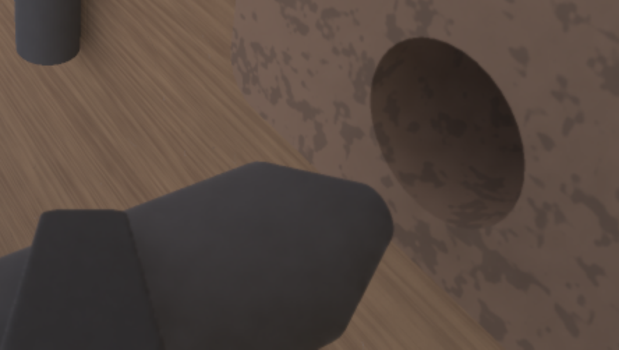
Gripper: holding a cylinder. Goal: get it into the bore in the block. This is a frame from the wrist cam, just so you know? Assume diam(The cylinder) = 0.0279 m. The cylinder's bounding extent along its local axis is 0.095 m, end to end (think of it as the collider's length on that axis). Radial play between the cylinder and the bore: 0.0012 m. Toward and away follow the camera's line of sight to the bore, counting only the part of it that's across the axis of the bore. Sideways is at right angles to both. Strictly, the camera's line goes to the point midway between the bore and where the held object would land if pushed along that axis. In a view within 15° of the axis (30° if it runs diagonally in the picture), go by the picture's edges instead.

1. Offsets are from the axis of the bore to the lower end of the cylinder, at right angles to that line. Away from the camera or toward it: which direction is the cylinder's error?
Away from the camera.
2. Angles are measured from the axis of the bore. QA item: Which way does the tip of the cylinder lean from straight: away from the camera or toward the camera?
The tip leans 2° away from the camera.
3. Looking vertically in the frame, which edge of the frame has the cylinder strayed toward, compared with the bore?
The bottom edge
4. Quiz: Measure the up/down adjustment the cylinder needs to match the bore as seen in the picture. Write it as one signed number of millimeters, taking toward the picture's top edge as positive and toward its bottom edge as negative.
+7.5 mm
